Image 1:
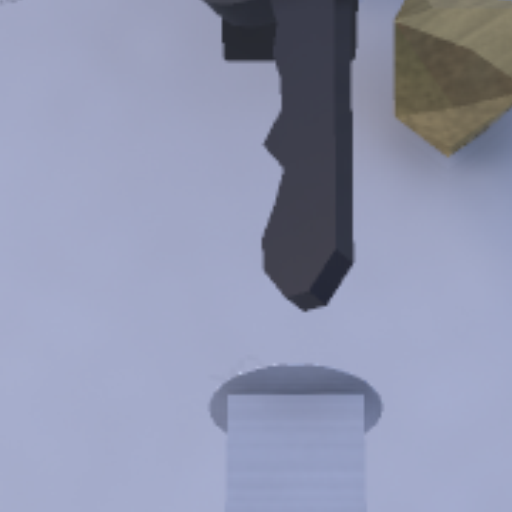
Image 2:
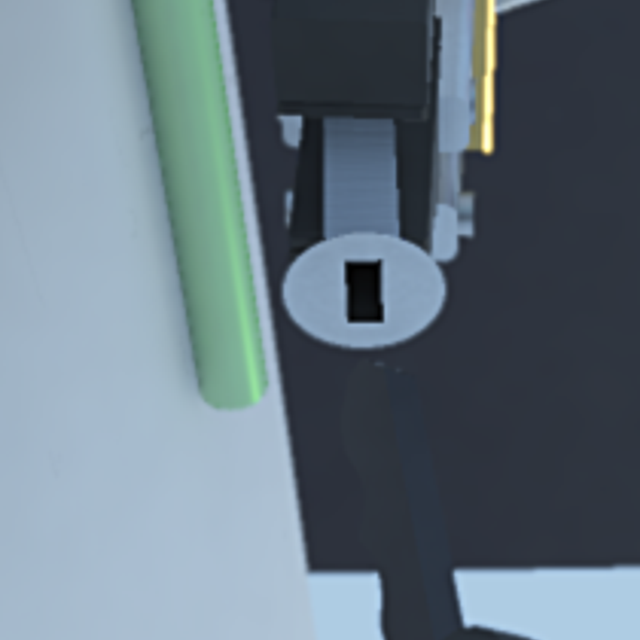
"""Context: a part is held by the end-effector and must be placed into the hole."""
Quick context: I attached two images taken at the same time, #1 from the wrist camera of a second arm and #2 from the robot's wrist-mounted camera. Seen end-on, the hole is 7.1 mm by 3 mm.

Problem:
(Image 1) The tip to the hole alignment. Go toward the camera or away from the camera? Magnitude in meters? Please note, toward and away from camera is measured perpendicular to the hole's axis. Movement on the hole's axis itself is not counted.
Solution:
Away, 0.0003 m
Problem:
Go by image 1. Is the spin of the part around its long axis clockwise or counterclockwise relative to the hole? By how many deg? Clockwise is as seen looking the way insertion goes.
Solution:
Clockwise, 31°
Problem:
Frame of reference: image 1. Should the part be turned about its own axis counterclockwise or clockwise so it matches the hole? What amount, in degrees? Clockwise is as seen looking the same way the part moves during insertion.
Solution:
Counterclockwise, 31°
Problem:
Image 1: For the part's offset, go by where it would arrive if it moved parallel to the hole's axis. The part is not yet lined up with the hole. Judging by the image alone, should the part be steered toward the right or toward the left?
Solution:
Toward the left
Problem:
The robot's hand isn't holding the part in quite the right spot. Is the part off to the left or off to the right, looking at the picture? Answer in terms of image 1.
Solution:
It's off to the right.
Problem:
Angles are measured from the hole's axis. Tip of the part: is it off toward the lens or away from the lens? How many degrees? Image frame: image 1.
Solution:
Away from the lens, 6°
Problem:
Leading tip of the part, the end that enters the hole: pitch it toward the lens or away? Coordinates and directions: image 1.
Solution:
Toward the lens
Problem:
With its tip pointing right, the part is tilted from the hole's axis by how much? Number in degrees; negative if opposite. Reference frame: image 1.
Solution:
0
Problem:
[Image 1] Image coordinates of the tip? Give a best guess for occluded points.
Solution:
[306, 301]
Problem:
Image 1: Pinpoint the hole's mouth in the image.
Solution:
[295, 409]
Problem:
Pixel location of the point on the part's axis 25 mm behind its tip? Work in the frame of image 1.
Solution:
[306, 31]
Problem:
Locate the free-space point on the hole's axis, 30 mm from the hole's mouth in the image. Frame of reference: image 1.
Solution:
[295, 95]
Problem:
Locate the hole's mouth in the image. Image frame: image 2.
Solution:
[364, 291]
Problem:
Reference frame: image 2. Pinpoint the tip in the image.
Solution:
[371, 371]
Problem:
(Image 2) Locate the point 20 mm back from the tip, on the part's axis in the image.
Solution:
[408, 580]
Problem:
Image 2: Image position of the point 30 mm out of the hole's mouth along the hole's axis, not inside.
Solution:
[373, 598]
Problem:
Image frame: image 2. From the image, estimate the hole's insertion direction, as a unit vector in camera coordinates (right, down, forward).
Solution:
[-0.04, -0.79, 0.61]
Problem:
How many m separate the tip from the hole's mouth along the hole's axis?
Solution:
0.0093 m
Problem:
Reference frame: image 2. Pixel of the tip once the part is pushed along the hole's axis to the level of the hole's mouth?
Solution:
[368, 284]
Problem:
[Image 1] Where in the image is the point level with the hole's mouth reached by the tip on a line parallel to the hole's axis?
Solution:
[306, 407]
